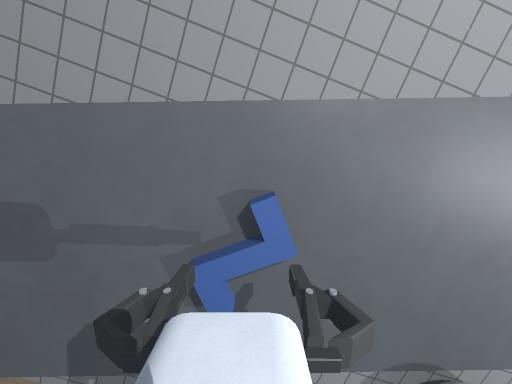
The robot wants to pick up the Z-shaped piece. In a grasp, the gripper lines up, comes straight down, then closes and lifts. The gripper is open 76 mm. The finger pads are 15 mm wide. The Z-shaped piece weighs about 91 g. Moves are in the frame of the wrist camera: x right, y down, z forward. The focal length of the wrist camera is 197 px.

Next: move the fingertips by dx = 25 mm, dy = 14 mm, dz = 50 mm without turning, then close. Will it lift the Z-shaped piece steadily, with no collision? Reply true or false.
false
